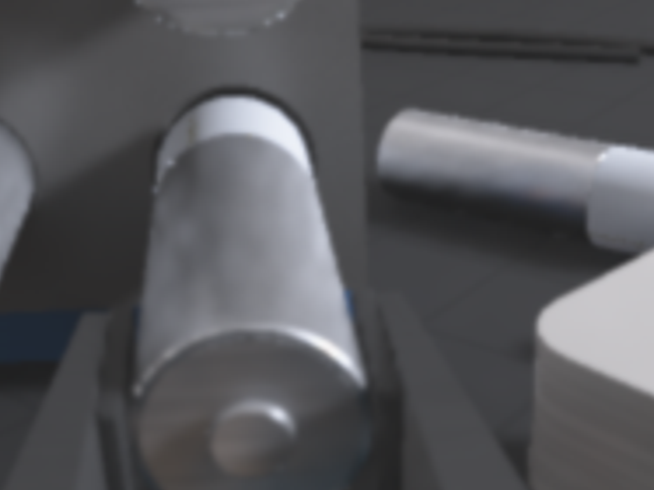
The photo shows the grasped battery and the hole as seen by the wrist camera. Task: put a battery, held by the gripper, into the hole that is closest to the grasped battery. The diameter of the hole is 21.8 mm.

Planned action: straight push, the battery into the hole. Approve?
Yes. It's lined up and straight, so slide it straight in.
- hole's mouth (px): (233, 165)
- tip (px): (233, 167)
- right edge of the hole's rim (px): (308, 159)
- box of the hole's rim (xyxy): [158, 92, 308, 234]
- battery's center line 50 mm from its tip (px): (244, 328)
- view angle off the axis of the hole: 19°
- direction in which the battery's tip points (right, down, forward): [-0.02, -0.25, 0.97]
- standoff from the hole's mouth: 2 mm
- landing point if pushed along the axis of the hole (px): (232, 163)
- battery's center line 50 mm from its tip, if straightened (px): (244, 328)
